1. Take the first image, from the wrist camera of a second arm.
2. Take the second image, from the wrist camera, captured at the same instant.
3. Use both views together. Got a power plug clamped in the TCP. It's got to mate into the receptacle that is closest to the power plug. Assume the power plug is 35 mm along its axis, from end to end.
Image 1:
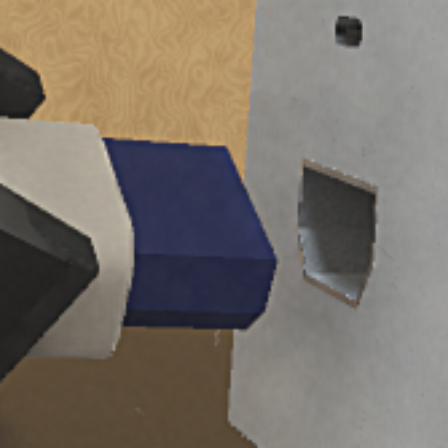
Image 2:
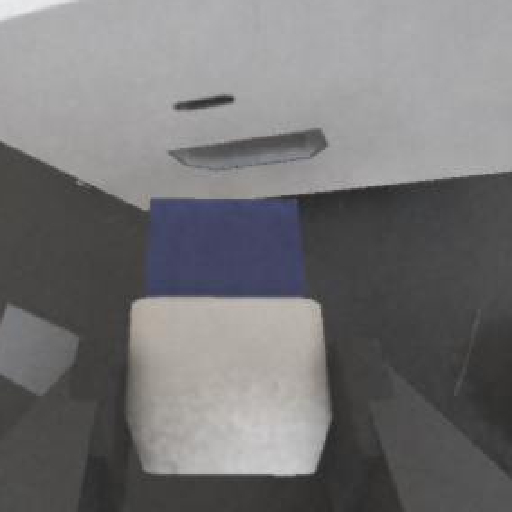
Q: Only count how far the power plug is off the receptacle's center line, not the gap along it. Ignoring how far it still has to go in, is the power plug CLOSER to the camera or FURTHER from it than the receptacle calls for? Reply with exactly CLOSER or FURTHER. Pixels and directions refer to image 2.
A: FURTHER
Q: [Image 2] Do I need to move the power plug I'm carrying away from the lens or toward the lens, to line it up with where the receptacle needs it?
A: I need to move it toward the lens.
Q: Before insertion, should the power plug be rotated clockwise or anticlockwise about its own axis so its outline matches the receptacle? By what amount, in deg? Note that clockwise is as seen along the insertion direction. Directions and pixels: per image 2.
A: anticlockwise, 23°
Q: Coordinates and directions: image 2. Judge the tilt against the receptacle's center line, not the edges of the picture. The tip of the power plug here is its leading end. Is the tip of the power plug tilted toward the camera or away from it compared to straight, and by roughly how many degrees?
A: Away from the camera, 2°
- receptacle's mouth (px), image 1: (334, 233)
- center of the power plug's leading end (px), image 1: (242, 244)
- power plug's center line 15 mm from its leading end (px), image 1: (101, 237)
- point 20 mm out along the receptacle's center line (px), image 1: (145, 229)
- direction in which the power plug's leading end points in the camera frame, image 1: [0.89, 0.08, 0.45]
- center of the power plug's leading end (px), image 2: (222, 207)
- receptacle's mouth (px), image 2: (250, 153)
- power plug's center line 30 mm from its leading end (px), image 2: (227, 421)
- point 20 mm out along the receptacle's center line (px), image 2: (257, 280)
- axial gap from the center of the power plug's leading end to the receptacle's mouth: 0.81 cm
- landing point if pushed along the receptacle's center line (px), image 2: (220, 161)
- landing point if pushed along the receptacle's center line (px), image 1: (314, 245)
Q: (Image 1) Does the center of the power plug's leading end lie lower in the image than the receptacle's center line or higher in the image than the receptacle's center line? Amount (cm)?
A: lower, 0.14 cm
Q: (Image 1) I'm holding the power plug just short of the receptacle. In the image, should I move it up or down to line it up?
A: up
